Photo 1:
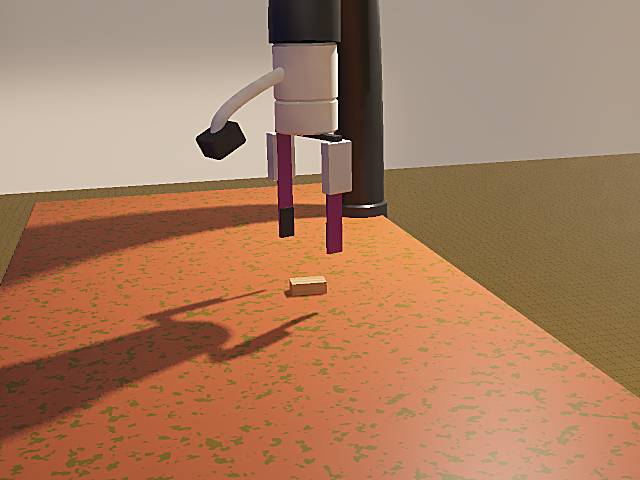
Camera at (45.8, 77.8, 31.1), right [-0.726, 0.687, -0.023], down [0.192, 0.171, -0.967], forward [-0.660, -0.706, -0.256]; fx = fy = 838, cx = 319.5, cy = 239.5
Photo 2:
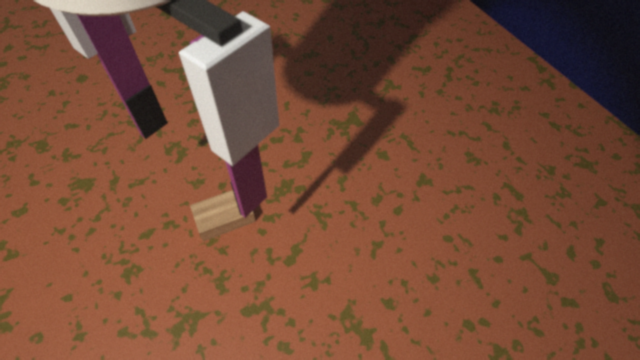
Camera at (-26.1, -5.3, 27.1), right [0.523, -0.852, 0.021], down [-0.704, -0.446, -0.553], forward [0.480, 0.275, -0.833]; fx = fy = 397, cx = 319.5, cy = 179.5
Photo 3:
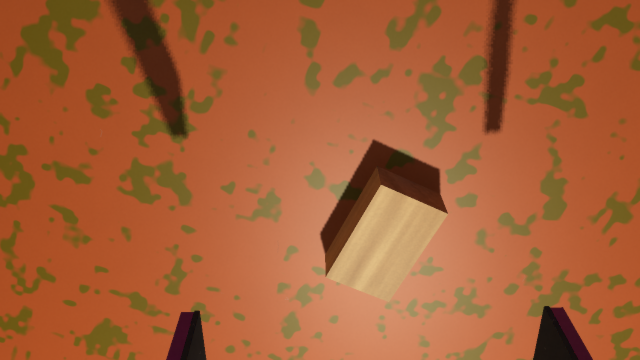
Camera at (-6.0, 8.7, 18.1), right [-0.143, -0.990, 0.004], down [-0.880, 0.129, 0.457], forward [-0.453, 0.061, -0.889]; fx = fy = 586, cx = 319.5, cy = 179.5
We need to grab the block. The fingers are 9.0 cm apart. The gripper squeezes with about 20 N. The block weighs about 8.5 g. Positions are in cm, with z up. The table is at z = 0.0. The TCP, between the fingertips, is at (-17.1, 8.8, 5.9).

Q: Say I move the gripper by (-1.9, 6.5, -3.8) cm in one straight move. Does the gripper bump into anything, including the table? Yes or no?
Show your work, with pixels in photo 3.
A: Path of the gripper's tip: (370, 335) to (182, 321)
Height above the table: 5.9 cm to 2.2 cm
Nothing is in the way.
Answer: No

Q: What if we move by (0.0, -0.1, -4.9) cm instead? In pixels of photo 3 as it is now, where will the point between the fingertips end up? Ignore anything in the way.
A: (361, 236)
